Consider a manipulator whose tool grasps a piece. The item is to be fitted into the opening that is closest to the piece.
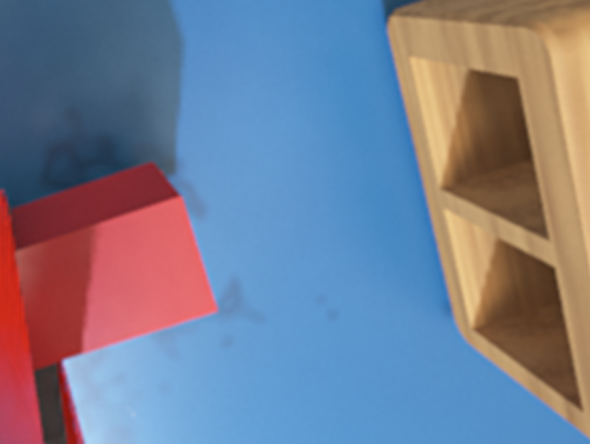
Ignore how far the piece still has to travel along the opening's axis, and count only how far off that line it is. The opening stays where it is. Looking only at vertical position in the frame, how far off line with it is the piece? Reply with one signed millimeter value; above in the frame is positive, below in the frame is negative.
+1 mm
